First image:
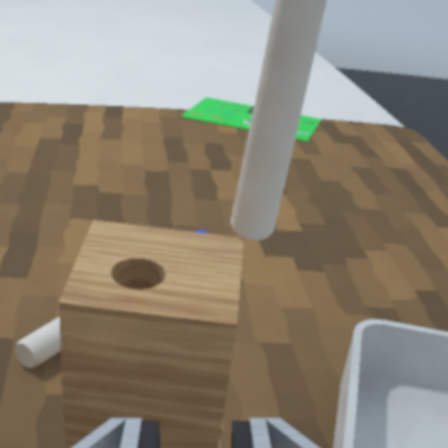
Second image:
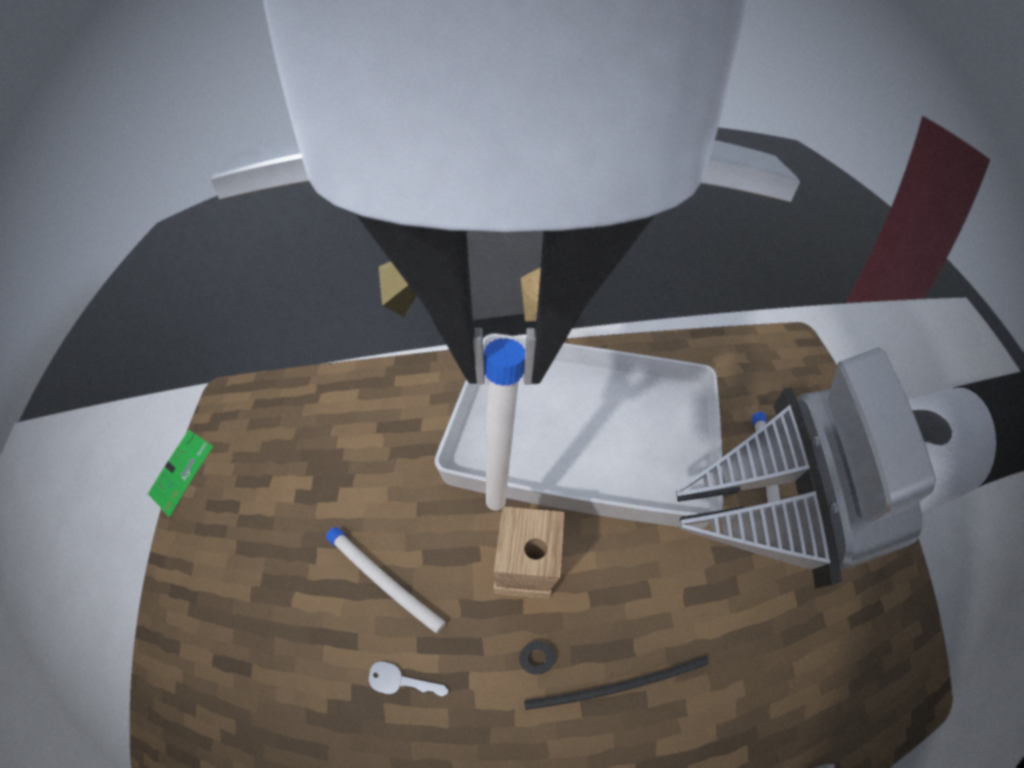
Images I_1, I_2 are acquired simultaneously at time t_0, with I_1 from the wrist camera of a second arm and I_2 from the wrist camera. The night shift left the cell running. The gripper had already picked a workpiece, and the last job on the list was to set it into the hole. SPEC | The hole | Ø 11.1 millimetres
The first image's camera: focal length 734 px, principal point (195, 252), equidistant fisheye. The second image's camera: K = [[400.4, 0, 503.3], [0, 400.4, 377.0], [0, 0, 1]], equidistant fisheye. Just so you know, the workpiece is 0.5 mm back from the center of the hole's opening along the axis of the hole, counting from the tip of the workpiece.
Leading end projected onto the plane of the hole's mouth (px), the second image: (495, 502)
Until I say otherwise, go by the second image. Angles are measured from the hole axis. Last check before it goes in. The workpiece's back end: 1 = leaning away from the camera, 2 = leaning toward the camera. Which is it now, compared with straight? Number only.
1
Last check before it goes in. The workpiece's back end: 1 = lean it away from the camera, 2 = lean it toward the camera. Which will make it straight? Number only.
2
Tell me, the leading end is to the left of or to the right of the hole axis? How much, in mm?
21.7 mm left
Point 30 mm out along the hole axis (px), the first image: (145, 136)
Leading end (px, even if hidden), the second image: (495, 502)
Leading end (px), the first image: (251, 228)
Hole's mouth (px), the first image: (138, 273)
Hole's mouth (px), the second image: (535, 548)
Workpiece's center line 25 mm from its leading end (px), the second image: (497, 479)
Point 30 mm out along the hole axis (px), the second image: (540, 531)
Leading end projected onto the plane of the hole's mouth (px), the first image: (251, 230)
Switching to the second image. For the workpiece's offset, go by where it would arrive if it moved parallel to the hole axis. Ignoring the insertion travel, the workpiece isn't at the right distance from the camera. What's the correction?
Bring it closer to the camera.
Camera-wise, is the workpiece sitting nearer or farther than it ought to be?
farther
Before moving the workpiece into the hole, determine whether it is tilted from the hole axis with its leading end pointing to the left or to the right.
Left
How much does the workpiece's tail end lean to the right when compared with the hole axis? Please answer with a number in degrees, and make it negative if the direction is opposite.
2
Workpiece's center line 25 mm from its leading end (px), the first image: (273, 129)
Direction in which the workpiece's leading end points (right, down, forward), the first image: [-0.14, 0.81, 0.57]
